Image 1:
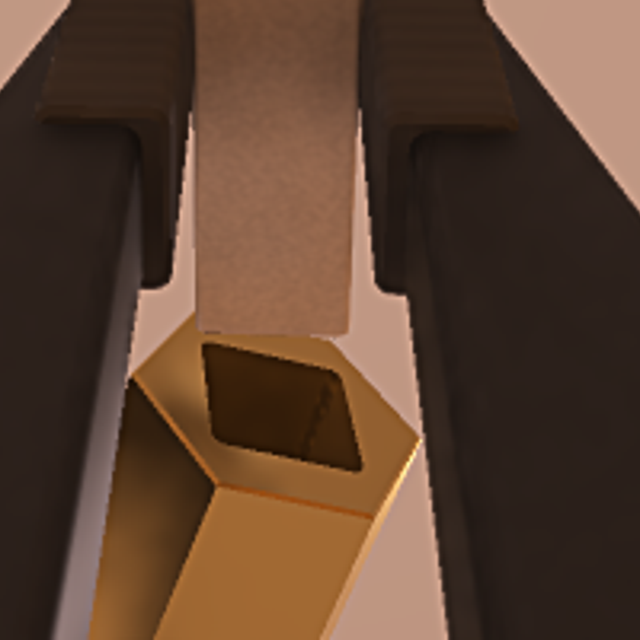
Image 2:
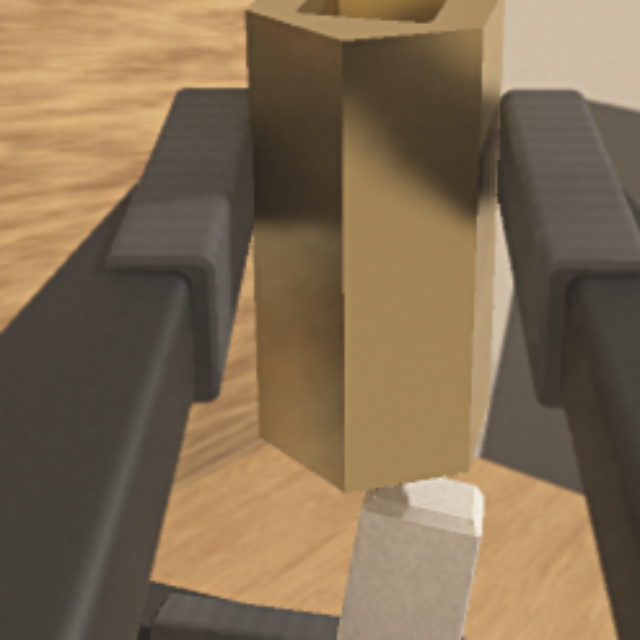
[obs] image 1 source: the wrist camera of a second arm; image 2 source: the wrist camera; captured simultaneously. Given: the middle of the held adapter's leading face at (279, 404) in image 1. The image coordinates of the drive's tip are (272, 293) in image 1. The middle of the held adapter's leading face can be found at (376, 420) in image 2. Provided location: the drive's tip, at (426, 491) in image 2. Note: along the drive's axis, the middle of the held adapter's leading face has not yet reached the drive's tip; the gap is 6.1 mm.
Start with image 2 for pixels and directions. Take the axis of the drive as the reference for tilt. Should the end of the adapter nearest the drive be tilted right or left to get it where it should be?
left
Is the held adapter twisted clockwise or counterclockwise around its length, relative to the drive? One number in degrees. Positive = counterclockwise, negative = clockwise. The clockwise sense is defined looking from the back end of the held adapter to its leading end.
-6.3
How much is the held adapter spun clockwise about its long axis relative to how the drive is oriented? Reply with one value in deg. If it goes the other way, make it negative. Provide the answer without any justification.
6.3
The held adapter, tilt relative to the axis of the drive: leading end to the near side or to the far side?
far side
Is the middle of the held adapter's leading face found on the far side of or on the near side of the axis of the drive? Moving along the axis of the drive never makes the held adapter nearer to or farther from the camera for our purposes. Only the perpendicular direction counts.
far side
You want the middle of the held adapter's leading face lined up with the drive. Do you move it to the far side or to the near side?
near side
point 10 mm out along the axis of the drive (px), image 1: (271, 381)
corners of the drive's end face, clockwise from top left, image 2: (382, 464), (476, 485), (473, 520), (372, 497)
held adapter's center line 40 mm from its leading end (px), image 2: (378, 77)
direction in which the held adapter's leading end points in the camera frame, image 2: [0.01, 0.94, 0.34]
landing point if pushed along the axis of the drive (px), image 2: (366, 474)
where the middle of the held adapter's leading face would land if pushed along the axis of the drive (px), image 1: (280, 348)
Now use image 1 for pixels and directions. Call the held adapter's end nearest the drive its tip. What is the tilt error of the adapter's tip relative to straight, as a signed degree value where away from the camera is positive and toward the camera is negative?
+8.3°
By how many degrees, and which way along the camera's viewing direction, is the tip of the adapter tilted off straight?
8.3° away from the camera
